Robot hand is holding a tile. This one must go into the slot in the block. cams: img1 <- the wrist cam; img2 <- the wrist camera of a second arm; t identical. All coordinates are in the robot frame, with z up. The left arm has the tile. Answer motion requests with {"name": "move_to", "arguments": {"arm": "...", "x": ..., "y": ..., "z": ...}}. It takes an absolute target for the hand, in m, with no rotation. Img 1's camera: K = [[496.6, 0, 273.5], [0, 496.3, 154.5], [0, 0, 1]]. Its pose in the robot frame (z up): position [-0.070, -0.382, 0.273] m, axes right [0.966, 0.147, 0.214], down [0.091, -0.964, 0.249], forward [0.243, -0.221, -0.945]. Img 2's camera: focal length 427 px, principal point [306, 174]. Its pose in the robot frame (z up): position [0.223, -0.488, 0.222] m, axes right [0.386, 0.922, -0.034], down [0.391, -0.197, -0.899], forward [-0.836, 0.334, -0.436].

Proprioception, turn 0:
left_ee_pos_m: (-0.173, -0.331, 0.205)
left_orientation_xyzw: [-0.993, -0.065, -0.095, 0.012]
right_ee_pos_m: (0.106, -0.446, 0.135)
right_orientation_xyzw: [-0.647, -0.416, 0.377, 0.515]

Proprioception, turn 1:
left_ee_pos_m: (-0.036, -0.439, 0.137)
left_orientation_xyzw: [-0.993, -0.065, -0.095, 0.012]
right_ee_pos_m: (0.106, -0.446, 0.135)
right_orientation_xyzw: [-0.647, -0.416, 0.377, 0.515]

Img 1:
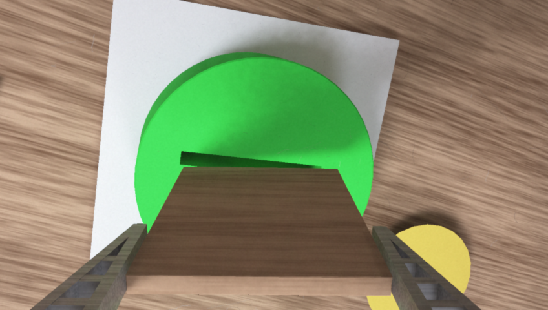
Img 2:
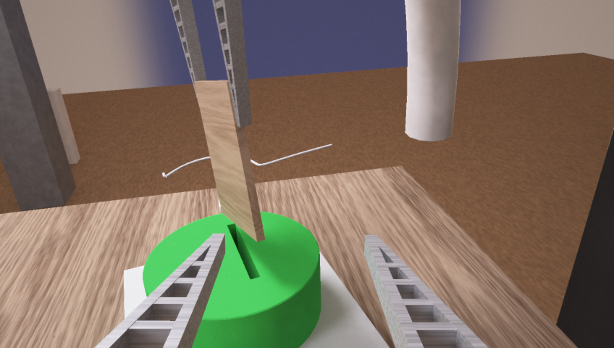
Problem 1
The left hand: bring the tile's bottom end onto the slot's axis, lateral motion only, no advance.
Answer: {"name": "move_to", "arguments": {"arm": "left", "x": -0.036, "y": -0.441, "z": 0.137}}
